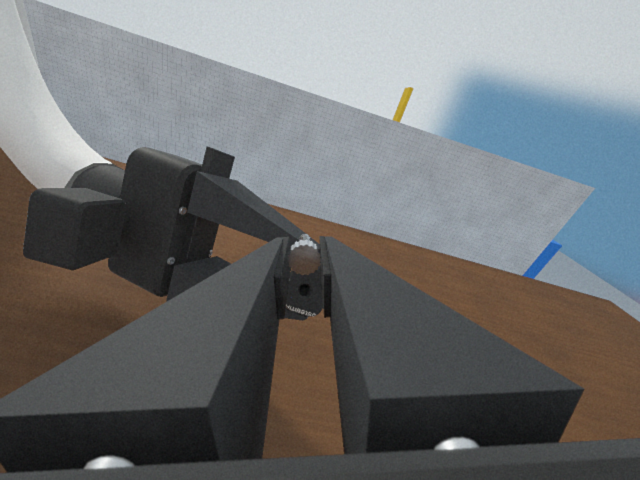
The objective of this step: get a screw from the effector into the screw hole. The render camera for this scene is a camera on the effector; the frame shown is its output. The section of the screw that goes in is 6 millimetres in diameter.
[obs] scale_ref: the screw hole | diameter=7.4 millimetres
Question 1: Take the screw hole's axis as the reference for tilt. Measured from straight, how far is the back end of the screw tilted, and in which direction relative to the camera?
8°, away from the camera
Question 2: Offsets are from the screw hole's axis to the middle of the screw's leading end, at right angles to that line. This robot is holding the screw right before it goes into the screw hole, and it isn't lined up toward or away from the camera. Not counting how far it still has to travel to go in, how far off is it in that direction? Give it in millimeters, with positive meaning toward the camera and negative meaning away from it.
+31 mm
